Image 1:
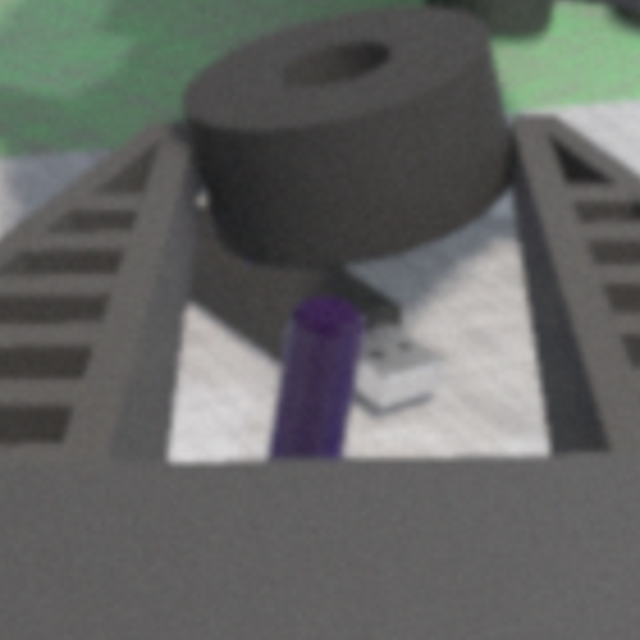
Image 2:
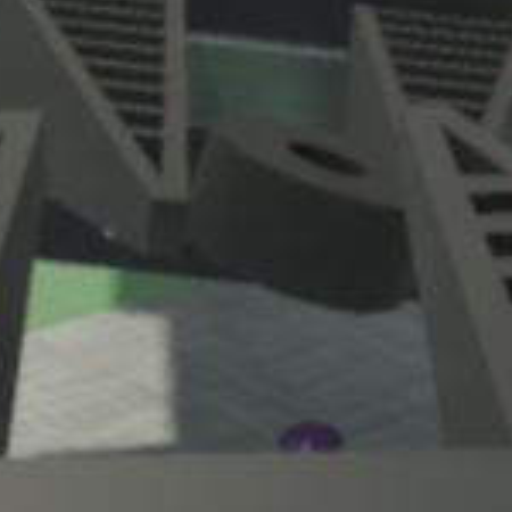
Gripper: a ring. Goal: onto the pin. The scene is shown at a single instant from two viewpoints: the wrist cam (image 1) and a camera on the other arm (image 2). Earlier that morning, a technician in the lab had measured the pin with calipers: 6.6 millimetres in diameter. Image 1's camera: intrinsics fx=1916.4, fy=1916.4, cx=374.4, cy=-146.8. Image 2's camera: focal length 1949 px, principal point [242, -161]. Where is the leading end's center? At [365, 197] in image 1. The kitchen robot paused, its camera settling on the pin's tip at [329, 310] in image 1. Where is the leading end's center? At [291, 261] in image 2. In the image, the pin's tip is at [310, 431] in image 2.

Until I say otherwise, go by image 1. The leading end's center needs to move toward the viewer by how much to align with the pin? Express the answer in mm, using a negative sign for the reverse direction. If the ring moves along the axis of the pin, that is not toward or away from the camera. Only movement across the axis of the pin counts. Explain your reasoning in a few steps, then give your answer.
Image 1: leading end at [365, 197], pin at [329, 310]
Image 2: leading end at [291, 261], pin at [310, 431]
Let g be the gap along the axis, d the offset away from image 1's camera, and s the offset to the right in image 1
s ≈ 1.3 mm
In image 1 it looks 8.9 mm out along the axis: 0.9 g + 0.44 d = 8.9
In image 2 it looks 16.5 mm out along the axis: 0.92 g - 0.39 d = 16.5
Solving: g = 14.2 mm, d = -8.8 mm
Answer: -8.8

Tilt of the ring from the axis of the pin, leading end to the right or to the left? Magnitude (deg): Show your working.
Leading end at [365, 197]
10 mm back along its center line: [338, 78]
If it were straight, that would be at [386, 76]
The difference has a component of 46.9 px to the left
At about 13.06 px/mm, that's 46.9 / 13.06 = 3.6 mm
Its rear end leans asin(3.6 / 10) = 21° that way, so its leading end points to the right
Answer: Right, 21 deg

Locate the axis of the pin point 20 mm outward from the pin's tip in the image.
[367, 87]

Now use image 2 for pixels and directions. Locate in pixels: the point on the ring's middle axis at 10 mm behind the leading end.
[323, 170]

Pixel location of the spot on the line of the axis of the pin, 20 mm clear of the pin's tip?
[302, 233]

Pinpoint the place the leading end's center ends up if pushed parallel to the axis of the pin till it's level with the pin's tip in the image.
[296, 396]

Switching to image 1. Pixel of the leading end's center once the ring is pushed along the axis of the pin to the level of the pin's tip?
[337, 362]

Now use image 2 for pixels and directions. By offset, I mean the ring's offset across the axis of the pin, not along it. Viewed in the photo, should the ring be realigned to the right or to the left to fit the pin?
Right

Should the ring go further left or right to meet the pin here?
right

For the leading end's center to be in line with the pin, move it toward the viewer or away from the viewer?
Toward
